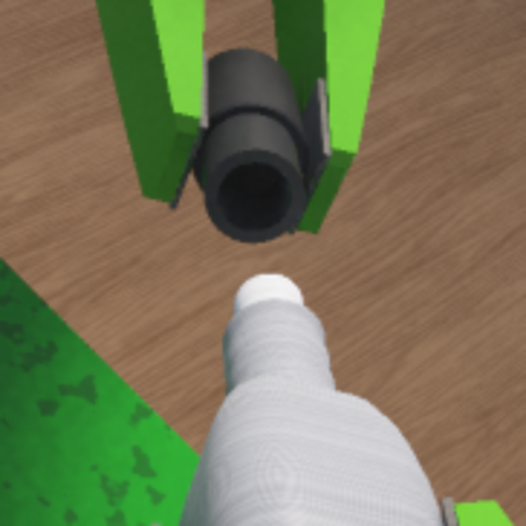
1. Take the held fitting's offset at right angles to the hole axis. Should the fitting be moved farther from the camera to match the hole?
No
